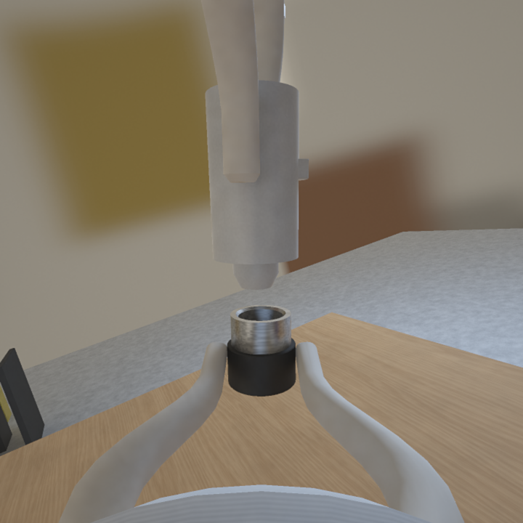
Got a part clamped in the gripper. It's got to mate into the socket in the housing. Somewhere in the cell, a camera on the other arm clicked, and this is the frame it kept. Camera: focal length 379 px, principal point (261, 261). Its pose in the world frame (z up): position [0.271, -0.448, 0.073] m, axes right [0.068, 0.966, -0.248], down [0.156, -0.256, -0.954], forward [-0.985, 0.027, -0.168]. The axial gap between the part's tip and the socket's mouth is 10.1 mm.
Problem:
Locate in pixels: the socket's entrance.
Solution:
(260, 313)
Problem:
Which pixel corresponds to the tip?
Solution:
(256, 286)
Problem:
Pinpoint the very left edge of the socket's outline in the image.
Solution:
(238, 313)
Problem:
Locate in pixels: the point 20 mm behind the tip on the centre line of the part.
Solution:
(254, 224)
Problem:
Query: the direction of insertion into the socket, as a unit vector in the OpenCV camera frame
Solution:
[0.02, 0.99, 0.16]
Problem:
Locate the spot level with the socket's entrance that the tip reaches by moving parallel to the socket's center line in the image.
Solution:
(256, 316)
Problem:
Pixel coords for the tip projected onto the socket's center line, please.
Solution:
(260, 283)
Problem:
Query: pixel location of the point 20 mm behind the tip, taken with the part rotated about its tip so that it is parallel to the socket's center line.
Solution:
(254, 224)
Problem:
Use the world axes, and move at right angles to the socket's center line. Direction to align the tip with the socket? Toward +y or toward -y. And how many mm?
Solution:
1.4 mm +y
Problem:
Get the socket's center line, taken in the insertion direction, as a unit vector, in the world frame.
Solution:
[0.00, -0.23, -0.97]
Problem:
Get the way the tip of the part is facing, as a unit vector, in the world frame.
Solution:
[0.00, -0.23, -0.97]
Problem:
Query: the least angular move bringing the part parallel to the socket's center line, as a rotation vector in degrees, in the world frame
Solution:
[0, 0, 0]
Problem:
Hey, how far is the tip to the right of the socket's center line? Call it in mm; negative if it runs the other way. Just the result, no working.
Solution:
-1.3
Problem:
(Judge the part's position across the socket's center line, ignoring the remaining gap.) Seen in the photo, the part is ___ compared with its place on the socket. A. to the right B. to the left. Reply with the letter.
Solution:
B
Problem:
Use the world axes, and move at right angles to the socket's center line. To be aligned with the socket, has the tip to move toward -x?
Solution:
yes
